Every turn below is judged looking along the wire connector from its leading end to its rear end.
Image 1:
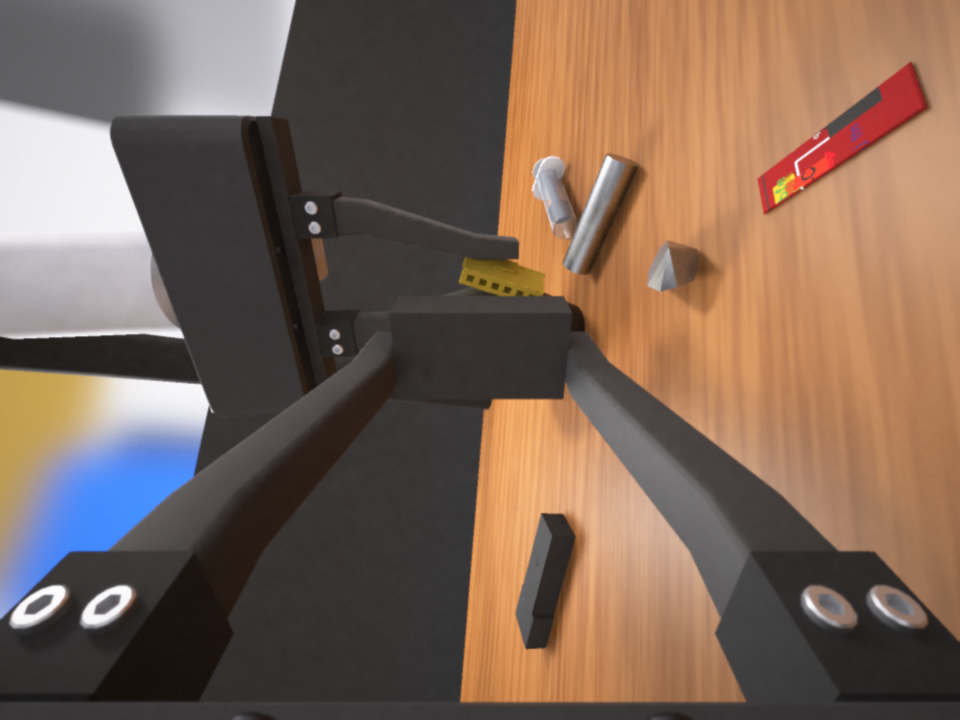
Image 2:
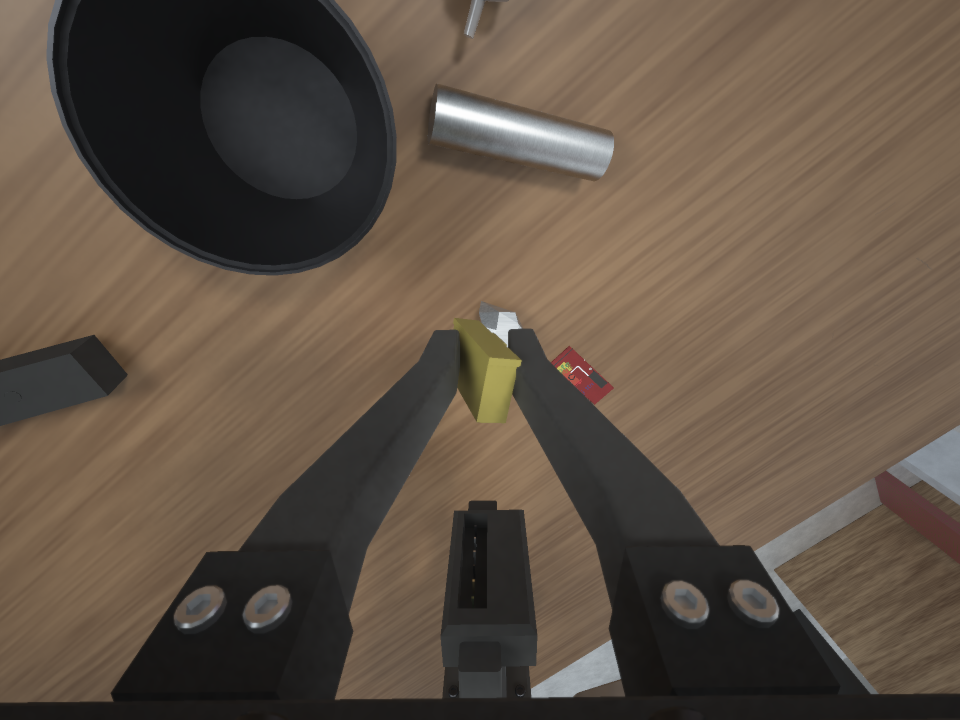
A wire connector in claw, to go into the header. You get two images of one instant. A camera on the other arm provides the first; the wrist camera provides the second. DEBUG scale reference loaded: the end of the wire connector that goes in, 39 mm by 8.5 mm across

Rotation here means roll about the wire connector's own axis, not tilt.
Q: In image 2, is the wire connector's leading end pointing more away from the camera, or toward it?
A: Away
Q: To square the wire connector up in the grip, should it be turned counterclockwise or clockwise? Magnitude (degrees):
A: Counterclockwise, 18 degrees
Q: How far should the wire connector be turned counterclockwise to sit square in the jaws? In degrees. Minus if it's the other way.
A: 18
